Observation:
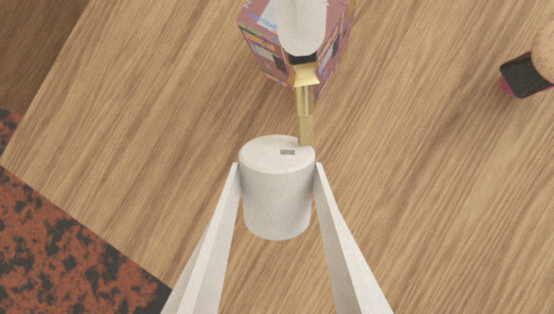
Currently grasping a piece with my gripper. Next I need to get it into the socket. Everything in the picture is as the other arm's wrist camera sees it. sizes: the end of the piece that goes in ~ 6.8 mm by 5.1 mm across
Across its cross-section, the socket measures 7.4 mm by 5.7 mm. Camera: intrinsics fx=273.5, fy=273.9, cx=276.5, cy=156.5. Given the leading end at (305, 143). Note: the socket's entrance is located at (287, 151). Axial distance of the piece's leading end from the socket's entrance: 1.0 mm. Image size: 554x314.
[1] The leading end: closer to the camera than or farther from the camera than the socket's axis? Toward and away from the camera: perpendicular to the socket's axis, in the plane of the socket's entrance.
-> farther

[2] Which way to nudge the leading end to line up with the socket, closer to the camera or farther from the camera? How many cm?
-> 0.72 cm closer

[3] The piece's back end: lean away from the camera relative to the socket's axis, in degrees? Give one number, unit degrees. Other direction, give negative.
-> -1.3

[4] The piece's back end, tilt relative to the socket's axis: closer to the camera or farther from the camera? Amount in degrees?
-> 1.3° closer

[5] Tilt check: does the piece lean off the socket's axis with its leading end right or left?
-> right

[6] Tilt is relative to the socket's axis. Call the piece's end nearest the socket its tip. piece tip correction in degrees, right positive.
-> -4.5

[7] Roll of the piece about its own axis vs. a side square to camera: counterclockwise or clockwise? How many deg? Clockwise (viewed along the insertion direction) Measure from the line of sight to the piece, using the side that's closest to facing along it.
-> Can't tell exactly from this view: somewhere between 12.0° counterclockwise and 49.0° counterclockwise. I'd look again from closer, or from another side.

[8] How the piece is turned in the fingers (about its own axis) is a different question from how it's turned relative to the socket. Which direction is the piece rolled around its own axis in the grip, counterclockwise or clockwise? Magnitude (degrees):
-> Unclear from this view: somewhere between 1.0° clockwise and 35.0° counterclockwise. A closer look or another angle would help.

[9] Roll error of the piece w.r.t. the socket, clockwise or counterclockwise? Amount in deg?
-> Can't tell exactly from this view: probably between 13.0° clockwise and 24.0° counterclockwise. A closer look or another angle would help.

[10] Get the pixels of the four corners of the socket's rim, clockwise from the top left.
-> (280, 148), (294, 149), (294, 154), (279, 154)

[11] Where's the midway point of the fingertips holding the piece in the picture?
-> (302, 51)

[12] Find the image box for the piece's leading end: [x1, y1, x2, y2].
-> [297, 140, 313, 147]

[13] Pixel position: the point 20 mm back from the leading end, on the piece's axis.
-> (304, 108)

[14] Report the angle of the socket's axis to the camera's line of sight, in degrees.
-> 60.9

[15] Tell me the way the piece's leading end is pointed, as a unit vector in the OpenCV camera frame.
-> [0.08, 0.85, 0.51]

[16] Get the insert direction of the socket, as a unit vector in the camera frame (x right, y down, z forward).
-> [0.00, 0.86, 0.50]

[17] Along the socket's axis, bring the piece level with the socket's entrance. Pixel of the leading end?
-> (305, 145)

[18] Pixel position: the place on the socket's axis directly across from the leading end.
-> (287, 149)
